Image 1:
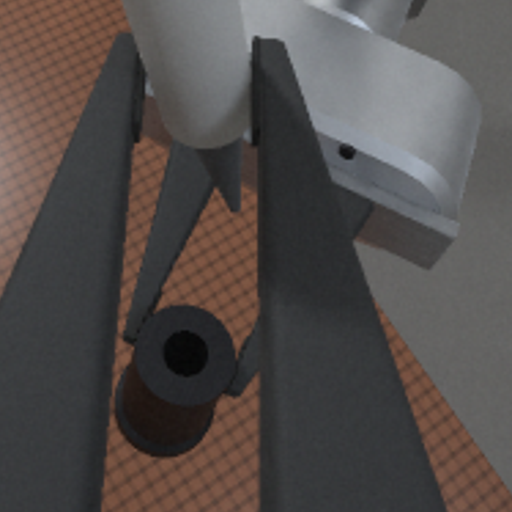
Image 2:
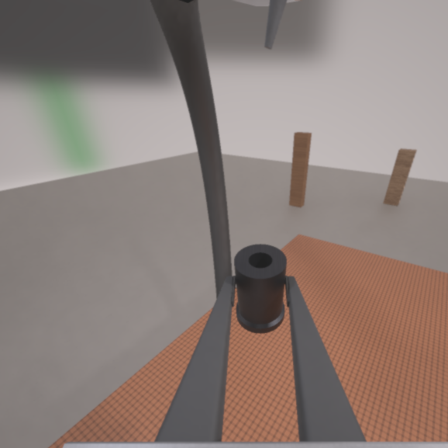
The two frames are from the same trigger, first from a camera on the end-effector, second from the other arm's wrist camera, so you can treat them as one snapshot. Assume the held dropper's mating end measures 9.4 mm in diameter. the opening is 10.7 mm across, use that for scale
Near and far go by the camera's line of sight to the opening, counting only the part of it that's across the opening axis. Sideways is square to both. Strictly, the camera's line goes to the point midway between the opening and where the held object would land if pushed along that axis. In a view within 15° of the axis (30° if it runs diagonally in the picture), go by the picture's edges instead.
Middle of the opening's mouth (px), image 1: [185, 353]
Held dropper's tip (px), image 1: [235, 208]
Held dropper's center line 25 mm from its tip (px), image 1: [215, 133]
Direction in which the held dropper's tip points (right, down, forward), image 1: [0.15, 0.57, 0.81]
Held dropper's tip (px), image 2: [268, 47]
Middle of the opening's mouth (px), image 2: [260, 260]
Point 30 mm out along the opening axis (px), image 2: [260, 196]
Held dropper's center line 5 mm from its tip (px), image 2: [273, 20]
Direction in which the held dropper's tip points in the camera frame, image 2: [-0.26, 0.79, 0.55]
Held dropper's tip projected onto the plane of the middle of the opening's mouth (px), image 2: [264, 258]
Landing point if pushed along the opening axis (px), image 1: [176, 353]
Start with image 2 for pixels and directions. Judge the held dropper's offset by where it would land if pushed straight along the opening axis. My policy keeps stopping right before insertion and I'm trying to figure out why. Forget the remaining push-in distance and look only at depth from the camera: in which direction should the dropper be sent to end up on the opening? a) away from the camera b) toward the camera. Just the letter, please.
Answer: b
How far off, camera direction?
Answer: 1.0 mm too far from the camera.
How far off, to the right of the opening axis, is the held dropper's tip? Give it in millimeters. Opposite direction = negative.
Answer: 1.9
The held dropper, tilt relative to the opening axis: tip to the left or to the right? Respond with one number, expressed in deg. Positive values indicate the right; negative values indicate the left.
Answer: -15
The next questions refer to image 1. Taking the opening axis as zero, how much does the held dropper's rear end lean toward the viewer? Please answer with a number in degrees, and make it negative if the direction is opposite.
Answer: 9
